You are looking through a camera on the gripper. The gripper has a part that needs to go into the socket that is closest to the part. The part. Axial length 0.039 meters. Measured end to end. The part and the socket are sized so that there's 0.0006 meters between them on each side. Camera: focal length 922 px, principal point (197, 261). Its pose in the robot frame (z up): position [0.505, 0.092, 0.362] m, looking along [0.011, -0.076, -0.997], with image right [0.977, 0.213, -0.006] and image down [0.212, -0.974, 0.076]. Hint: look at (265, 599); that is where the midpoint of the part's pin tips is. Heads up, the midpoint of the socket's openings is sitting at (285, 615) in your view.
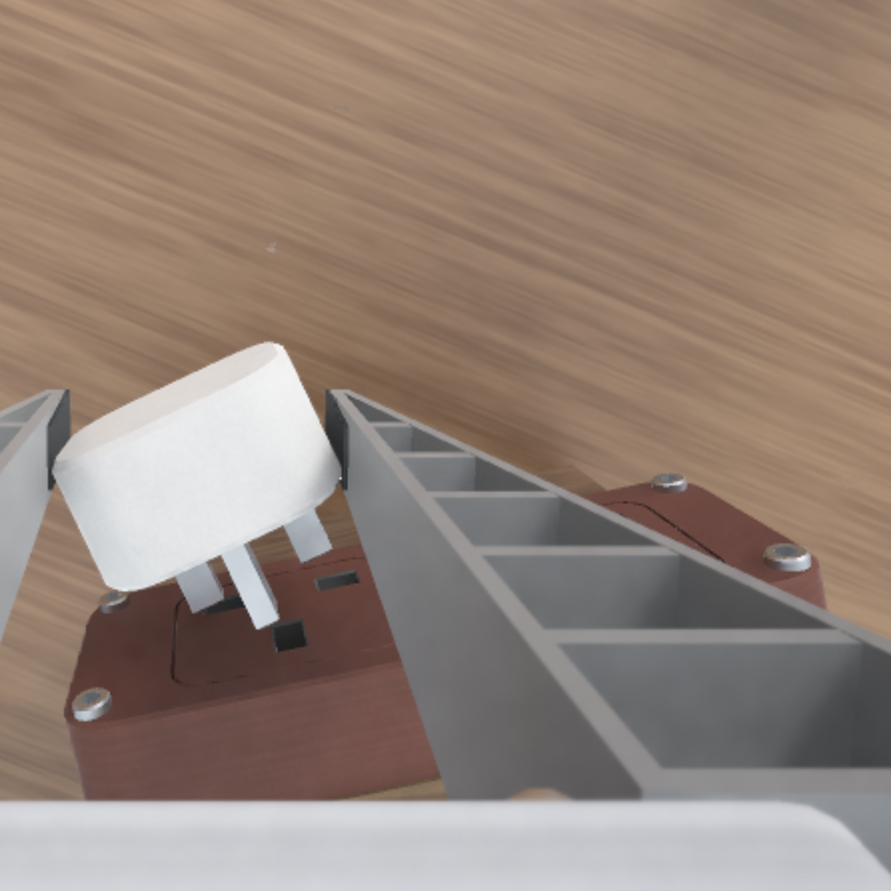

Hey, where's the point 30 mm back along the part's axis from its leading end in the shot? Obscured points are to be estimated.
(191, 445)
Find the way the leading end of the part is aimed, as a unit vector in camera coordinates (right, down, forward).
[0.43, 0.90, 0.01]
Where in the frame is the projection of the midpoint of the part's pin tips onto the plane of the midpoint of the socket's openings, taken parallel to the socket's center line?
(272, 629)
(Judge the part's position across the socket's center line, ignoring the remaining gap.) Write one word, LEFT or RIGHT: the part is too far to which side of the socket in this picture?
LEFT
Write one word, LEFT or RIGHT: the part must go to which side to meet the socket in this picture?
RIGHT
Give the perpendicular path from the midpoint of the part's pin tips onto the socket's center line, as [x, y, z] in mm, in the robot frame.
[2.4, 1.1, -4.5]
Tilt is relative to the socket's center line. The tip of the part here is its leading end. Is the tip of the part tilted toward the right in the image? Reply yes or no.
yes
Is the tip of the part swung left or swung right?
It's swung right.
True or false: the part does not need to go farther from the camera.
False
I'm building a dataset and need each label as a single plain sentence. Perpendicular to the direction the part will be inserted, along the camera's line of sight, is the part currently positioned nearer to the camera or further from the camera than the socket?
It is positioned nearer to the camera.
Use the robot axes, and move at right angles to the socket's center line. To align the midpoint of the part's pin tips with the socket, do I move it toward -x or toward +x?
+x
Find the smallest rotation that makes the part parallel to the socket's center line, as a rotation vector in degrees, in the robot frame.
[3, 1, -13]
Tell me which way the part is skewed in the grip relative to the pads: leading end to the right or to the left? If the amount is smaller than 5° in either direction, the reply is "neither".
Right
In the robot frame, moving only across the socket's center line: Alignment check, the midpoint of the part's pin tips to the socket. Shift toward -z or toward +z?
-z
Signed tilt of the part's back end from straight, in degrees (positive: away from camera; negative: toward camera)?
+3°
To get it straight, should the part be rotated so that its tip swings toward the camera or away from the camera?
Away from the camera
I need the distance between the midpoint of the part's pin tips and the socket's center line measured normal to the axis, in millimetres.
5.2 mm
